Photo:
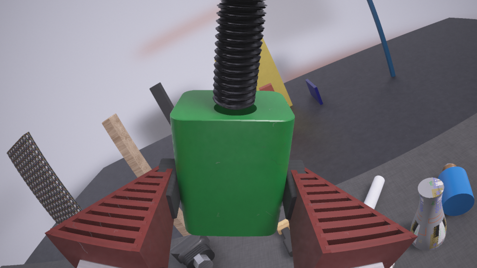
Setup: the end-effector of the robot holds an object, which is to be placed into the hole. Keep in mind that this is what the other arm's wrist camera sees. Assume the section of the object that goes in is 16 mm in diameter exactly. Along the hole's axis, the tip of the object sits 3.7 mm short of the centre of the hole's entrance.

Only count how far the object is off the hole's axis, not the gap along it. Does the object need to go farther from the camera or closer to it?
Farther from the camera, by 2 mm.

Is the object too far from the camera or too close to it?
Too close to the camera, by 2 mm.

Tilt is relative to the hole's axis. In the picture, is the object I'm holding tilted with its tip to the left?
Yes

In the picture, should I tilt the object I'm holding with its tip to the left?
No

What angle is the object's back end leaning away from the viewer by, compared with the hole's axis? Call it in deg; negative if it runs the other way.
-10

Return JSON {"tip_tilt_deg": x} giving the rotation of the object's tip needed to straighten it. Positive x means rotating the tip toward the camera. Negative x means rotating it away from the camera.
{"tip_tilt_deg": 10}
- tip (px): [233, 99]
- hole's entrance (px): [235, 107]
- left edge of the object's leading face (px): [214, 98]
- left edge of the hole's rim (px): [213, 107]
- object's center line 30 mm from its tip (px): [240, 18]
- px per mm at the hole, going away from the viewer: 0.9
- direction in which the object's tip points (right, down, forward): [-0.08, 0.80, 0.60]
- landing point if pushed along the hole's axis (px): [233, 109]
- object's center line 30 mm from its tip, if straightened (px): [235, 17]
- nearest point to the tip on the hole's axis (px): [235, 98]
